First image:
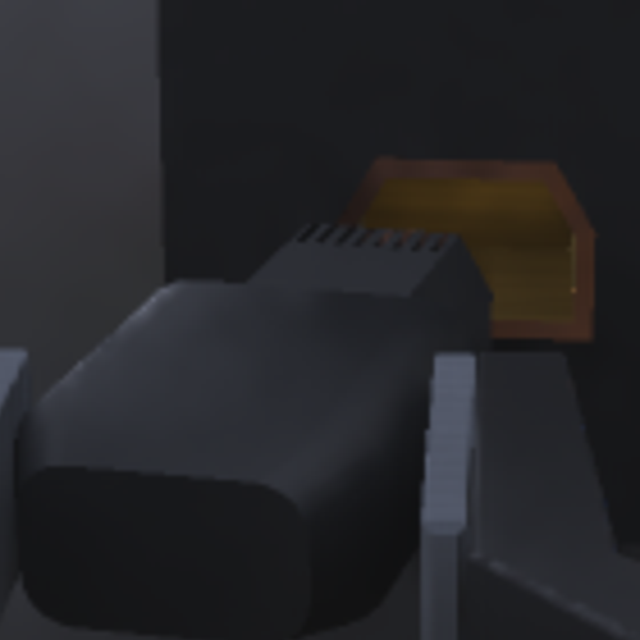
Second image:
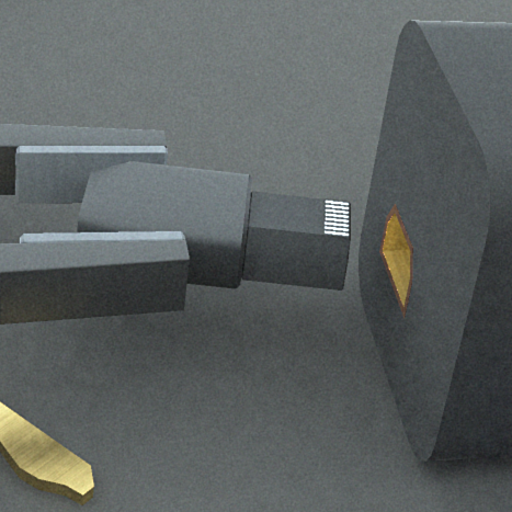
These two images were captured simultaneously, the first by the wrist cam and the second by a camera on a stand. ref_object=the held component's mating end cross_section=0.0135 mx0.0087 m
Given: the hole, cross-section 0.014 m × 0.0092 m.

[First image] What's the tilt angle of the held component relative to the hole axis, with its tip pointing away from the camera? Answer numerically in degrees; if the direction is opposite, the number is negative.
-2

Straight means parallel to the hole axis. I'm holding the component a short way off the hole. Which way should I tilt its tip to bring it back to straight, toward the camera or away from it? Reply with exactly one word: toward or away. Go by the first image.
away

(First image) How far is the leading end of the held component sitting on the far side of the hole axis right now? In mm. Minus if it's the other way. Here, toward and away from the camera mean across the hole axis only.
1.4

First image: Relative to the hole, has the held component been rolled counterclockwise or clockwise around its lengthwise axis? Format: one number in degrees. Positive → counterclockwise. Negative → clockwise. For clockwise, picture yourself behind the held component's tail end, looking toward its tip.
1

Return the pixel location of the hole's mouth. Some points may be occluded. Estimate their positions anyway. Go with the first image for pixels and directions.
x=464, y=249

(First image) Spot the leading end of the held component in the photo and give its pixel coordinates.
x=385, y=296

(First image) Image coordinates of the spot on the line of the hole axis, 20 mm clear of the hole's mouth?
x=457, y=352

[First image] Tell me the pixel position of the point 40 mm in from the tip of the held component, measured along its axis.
x=169, y=548

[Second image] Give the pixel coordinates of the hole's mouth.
x=397, y=255

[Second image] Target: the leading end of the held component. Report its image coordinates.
x=347, y=242

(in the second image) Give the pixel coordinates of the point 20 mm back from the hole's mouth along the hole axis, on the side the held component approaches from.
x=271, y=257

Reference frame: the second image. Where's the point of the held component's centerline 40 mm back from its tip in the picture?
x=91, y=213

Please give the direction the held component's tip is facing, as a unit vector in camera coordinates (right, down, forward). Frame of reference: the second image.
[0.99, 0.11, 0.07]

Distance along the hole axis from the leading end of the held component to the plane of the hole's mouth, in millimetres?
7.0 mm

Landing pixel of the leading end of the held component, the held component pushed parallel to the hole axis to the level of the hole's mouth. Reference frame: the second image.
x=389, y=241

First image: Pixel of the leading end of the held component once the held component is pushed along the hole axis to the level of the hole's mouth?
x=390, y=262

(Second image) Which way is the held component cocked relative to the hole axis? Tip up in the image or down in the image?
down

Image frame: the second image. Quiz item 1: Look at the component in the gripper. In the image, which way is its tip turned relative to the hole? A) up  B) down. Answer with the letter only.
B

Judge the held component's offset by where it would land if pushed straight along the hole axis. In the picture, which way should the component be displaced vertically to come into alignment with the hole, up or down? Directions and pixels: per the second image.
Down

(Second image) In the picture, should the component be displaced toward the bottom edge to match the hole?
Yes

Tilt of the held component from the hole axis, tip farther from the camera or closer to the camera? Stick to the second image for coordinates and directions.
closer

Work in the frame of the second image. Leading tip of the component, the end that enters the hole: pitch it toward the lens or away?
Away
